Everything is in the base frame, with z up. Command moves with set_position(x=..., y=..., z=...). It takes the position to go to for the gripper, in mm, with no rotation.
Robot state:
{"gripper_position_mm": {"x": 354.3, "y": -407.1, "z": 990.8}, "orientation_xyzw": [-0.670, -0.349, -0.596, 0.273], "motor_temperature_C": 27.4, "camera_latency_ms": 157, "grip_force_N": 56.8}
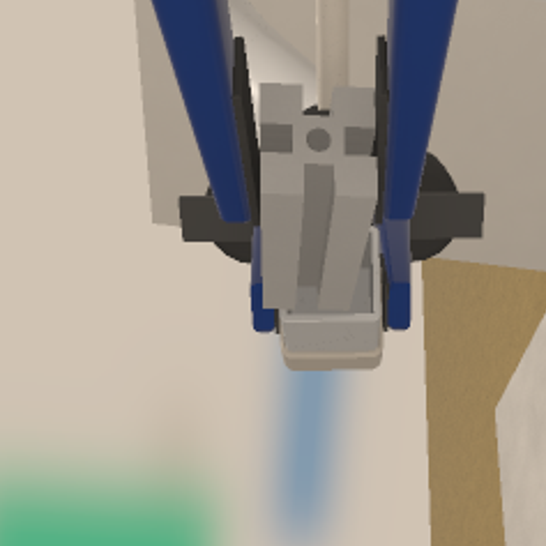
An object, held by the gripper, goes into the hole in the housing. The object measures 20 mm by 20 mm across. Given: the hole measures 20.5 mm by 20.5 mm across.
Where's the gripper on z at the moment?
990.8
